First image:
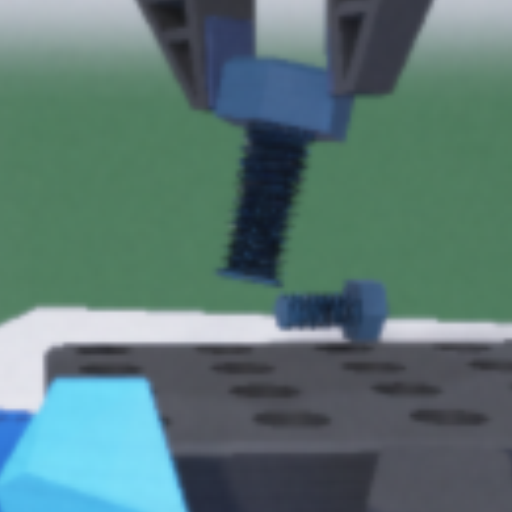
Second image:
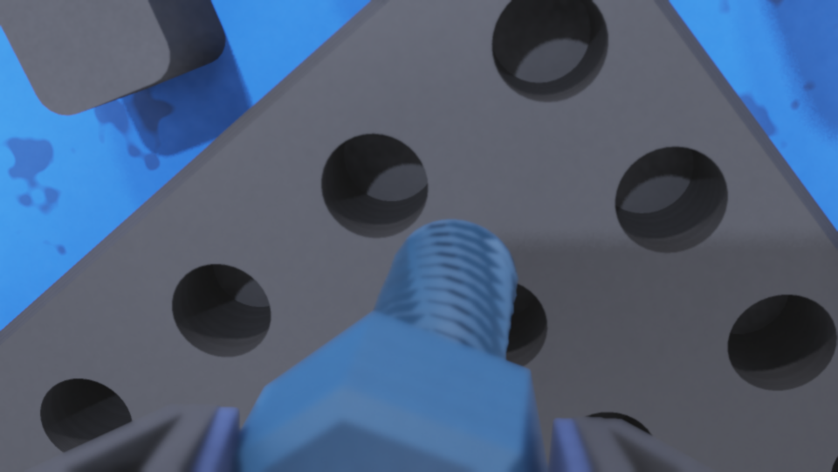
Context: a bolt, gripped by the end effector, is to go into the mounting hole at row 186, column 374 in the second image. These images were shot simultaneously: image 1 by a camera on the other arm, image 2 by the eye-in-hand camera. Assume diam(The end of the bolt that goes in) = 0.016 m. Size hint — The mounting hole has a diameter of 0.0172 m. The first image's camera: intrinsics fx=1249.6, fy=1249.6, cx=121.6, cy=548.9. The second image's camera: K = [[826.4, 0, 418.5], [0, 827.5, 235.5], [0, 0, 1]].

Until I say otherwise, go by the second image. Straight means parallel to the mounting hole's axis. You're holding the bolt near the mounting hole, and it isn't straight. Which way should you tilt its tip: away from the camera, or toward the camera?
away
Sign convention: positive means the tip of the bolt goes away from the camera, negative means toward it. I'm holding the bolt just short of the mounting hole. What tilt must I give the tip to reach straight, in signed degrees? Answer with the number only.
11
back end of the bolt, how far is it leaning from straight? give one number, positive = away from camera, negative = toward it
+11°
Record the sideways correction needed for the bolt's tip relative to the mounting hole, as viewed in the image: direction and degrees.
Left, 3°
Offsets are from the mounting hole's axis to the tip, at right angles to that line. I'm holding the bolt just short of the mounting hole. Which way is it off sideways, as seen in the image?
Right.
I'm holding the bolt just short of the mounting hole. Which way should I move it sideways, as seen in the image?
Left.
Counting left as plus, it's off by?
-14 mm
